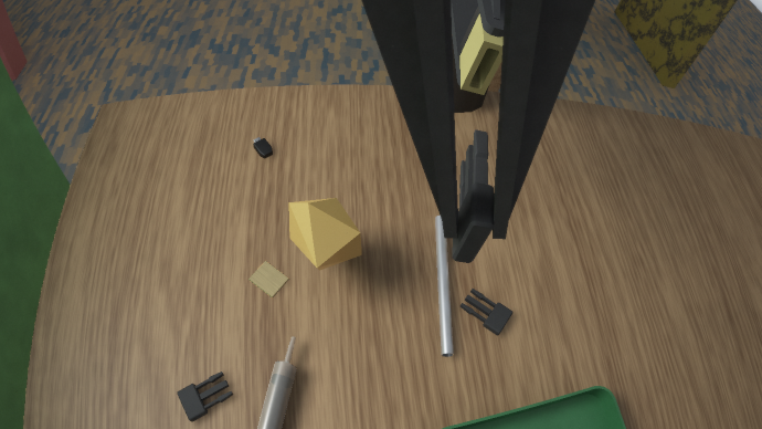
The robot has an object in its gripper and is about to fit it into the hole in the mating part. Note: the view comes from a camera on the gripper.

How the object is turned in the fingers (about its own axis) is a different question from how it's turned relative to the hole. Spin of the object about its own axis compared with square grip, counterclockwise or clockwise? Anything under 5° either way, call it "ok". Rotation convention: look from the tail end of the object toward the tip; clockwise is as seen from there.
clockwise

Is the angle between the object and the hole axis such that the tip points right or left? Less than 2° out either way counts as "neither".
right

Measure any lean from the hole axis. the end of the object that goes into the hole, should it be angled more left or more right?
left

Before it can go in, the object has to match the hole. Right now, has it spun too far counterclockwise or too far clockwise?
counterclockwise

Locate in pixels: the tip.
x=473, y=148

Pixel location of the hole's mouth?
x=483, y=69

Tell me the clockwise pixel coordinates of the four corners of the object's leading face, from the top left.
x=475, y=129, x=488, y=132, x=472, y=166, x=460, y=163

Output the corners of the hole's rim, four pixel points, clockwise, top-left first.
x=487, y=47, x=500, y=51, x=480, y=89, x=468, y=86

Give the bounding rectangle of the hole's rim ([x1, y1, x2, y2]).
[468, 47, 500, 89]

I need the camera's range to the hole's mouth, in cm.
21.8 cm

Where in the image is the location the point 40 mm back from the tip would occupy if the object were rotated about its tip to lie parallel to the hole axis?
x=477, y=235

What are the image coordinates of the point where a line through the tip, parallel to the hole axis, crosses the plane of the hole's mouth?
x=470, y=70
